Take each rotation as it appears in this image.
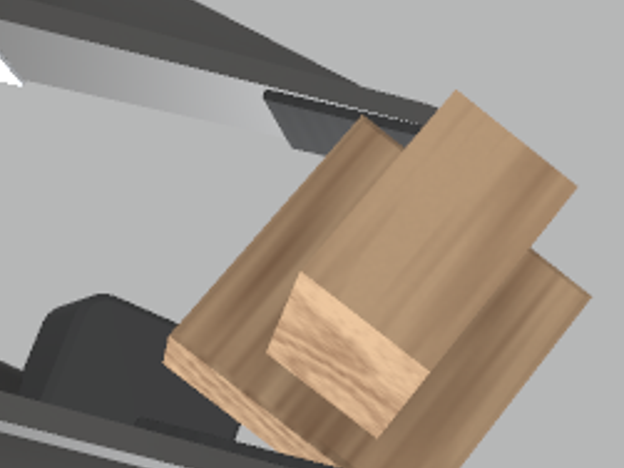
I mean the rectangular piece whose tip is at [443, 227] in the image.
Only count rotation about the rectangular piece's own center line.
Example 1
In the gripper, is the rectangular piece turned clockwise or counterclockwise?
Clockwise
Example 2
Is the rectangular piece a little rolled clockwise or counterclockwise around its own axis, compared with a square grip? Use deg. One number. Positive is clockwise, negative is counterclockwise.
19
